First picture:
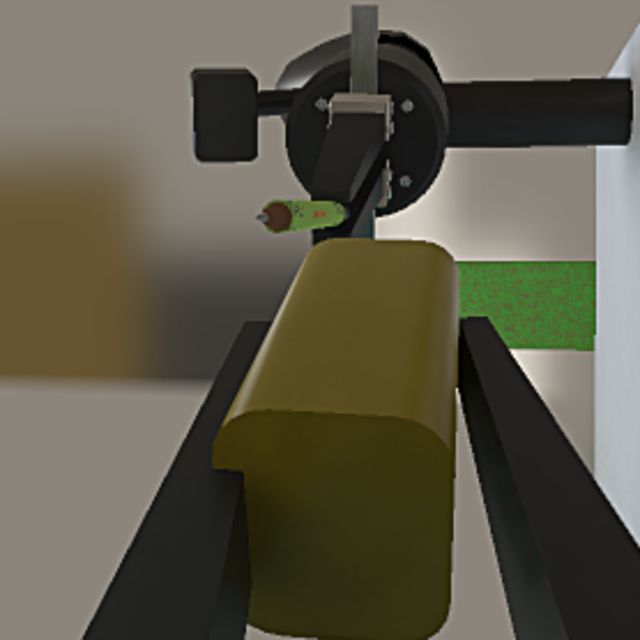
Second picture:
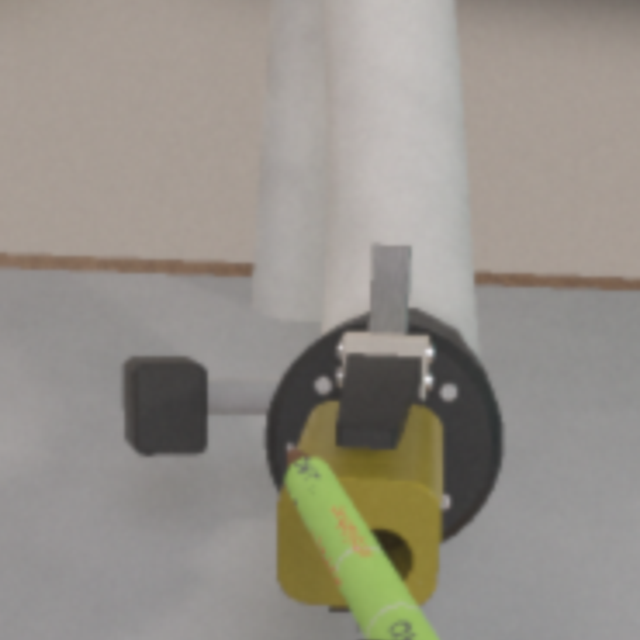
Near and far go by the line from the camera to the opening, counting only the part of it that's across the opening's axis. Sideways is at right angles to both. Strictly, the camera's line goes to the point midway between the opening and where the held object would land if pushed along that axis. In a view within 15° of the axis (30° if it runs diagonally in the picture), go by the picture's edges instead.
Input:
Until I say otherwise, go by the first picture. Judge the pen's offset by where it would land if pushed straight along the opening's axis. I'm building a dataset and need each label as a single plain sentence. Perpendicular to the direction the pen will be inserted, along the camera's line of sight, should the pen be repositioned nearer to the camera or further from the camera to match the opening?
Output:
It should be repositioned further from the camera.
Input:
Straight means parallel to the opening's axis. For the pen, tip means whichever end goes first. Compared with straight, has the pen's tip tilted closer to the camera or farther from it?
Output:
Closer to the camera.
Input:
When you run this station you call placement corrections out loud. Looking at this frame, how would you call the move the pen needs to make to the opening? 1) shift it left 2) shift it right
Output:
2
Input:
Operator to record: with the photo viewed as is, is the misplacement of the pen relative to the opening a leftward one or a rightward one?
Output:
Leftward
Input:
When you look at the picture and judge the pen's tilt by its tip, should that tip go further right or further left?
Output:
The tip should go further right.
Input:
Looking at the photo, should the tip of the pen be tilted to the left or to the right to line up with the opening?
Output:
To the right.
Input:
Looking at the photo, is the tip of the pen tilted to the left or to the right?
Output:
To the left.
